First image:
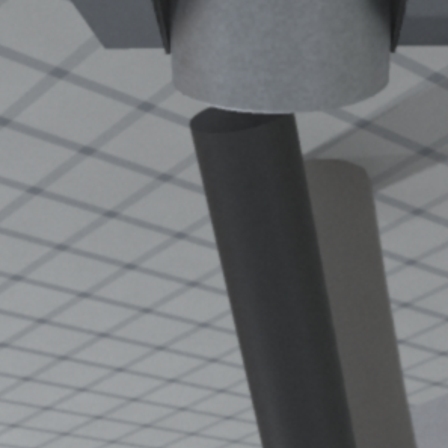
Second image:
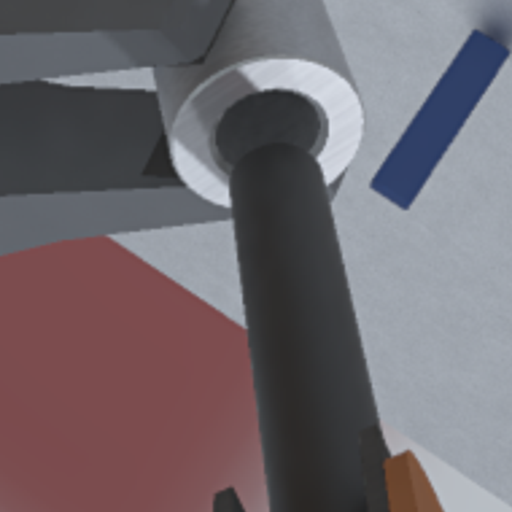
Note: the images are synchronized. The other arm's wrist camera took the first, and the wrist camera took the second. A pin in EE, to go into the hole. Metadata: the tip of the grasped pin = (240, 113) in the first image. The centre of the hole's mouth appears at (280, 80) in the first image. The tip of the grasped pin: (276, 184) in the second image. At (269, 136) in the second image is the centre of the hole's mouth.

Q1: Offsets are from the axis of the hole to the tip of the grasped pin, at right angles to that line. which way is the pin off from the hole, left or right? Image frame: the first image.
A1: left
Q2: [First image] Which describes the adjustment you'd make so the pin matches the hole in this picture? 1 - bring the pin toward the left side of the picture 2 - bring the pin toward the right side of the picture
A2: 2
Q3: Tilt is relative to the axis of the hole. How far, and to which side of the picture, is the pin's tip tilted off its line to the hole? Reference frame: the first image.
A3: 10.0° to the left
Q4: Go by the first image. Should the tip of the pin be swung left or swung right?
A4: It should be swung right.
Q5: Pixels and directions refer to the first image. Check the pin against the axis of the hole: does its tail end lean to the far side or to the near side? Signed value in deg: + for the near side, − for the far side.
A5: 0.2
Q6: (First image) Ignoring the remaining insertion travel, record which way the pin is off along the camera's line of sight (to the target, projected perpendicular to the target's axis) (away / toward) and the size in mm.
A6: Toward, 2.7 mm
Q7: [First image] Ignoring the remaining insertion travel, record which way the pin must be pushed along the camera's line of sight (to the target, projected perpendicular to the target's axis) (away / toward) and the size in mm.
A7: Away, 2.7 mm
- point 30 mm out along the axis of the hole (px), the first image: (282, 305)
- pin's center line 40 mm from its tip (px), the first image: (299, 399)
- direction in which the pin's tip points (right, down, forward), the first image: [-0.18, -0.89, -0.42]
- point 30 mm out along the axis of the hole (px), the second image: (319, 301)
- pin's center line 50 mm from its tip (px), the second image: (324, 453)
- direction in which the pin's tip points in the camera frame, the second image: [-0.14, -0.46, 0.88]
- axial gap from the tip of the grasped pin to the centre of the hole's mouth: 3.1 mm
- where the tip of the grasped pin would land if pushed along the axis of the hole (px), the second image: (271, 168)
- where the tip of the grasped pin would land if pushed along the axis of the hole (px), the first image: (240, 87)
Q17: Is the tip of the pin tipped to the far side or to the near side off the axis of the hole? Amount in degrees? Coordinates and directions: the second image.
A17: far side, 9.3°
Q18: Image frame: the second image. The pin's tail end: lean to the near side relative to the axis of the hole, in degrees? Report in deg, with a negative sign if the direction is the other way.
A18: 9.3
